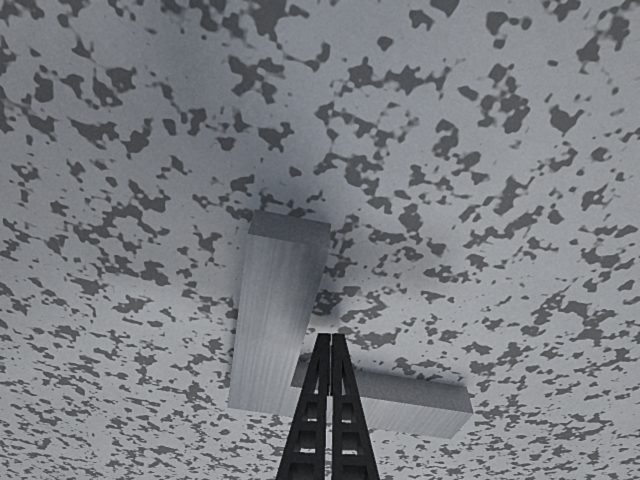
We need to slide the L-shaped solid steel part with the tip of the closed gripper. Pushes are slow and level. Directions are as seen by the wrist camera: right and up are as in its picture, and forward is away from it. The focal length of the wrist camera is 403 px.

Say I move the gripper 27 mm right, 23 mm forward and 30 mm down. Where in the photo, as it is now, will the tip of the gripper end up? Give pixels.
(398, 401)

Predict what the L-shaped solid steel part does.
It slides, and turns clockwise by about 10° (seen from above).
